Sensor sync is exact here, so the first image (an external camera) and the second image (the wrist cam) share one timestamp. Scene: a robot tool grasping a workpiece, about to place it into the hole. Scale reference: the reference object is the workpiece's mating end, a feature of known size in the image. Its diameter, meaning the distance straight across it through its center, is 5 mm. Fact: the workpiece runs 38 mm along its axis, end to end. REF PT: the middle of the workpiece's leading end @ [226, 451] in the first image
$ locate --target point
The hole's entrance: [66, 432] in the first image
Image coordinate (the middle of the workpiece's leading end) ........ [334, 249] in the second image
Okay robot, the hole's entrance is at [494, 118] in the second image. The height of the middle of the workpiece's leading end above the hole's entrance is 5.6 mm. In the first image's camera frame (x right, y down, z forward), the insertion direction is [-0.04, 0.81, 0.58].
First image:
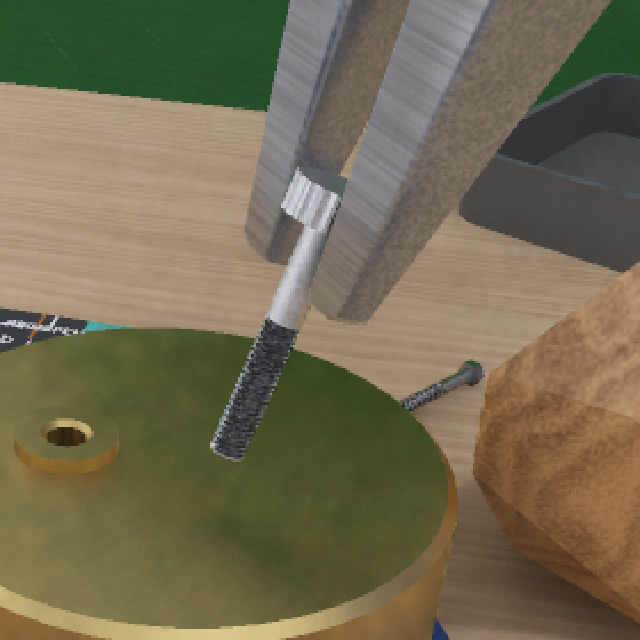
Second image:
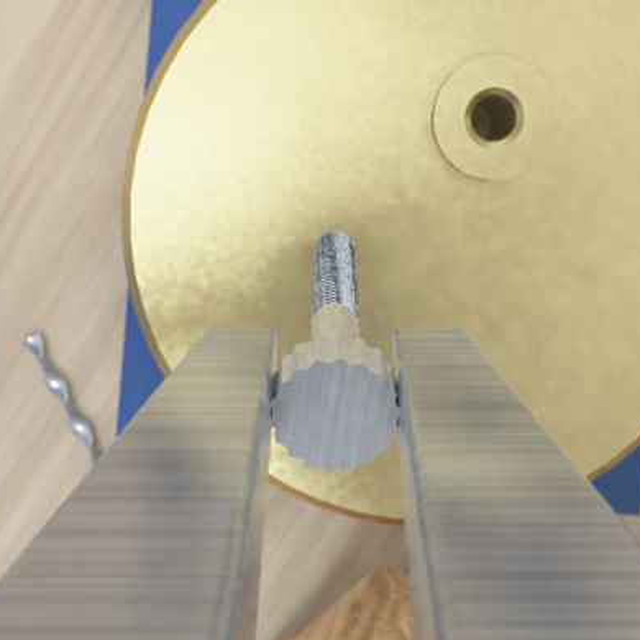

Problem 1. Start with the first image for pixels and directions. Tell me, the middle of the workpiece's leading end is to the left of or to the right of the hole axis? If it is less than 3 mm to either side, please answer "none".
right

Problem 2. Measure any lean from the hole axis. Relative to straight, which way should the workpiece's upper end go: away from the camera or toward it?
Its upper end should go toward the camera.

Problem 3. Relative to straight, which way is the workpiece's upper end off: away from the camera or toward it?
Its upper end is off away from the camera.

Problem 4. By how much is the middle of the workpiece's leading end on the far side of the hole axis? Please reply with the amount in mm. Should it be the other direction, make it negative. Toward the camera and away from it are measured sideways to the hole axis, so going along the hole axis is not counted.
-11.8

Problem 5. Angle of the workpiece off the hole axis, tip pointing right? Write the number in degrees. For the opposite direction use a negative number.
-18

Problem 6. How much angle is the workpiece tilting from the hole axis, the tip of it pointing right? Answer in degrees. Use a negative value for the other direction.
-18
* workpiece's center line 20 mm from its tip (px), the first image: [285, 316]
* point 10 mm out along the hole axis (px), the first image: [67, 370]
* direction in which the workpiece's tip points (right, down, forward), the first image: [-0.35, 0.83, 0.44]
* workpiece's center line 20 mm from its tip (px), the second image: [334, 326]
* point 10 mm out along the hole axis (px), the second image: [507, 114]
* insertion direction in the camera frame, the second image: [0.00, -0.21, 0.98]
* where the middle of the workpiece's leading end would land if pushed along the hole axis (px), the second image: [335, 246]
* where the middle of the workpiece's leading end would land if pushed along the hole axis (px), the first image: [223, 486]
